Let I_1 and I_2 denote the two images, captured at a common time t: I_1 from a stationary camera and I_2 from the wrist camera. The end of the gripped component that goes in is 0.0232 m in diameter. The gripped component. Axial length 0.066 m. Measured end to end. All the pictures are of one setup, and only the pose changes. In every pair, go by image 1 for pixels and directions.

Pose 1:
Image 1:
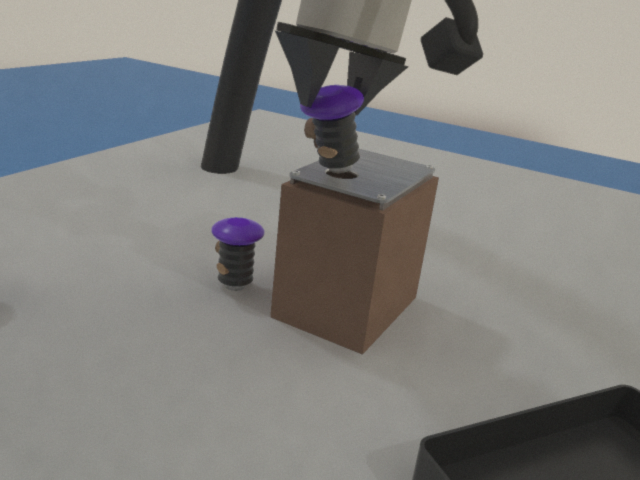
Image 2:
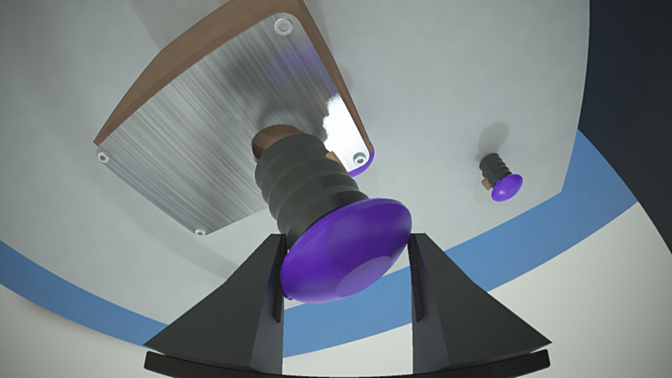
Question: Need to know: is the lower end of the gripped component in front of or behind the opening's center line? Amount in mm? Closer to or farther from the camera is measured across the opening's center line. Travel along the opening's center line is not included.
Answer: 1.4 mm in front

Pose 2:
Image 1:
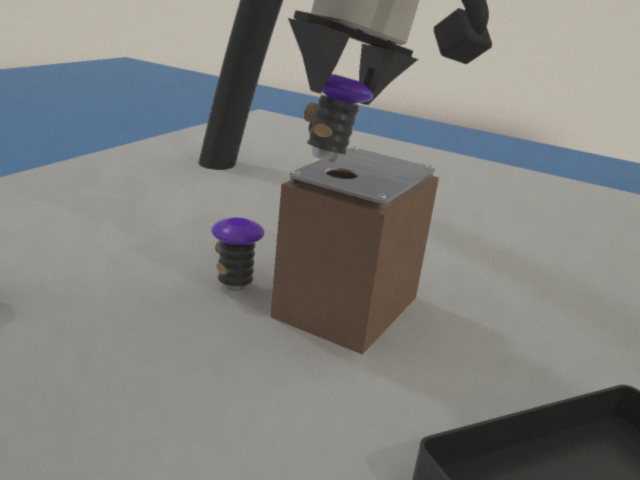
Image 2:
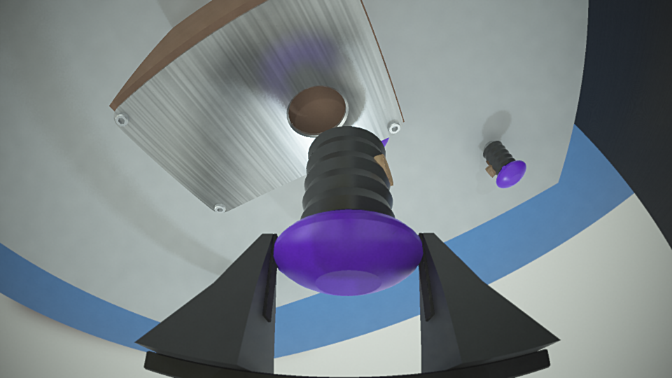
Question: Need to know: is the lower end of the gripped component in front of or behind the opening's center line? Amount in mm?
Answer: 1.7 mm behind

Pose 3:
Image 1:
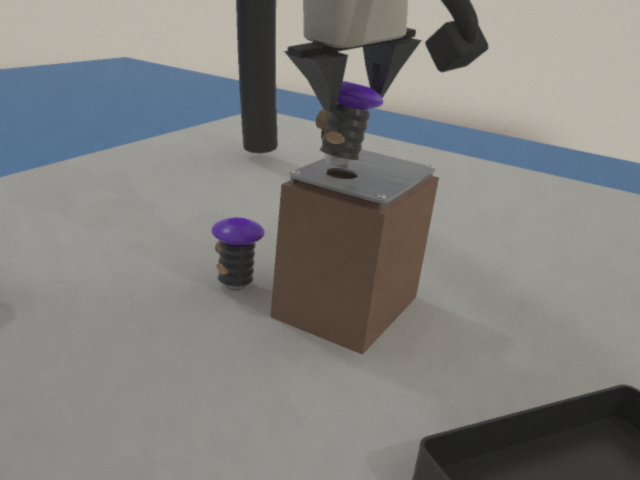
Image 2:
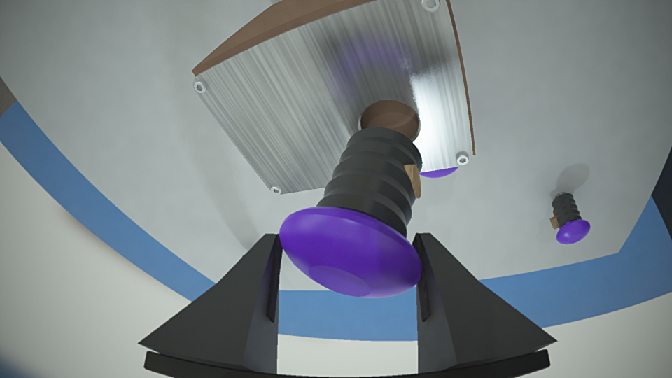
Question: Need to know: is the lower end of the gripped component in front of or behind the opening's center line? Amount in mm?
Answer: 5.3 mm behind
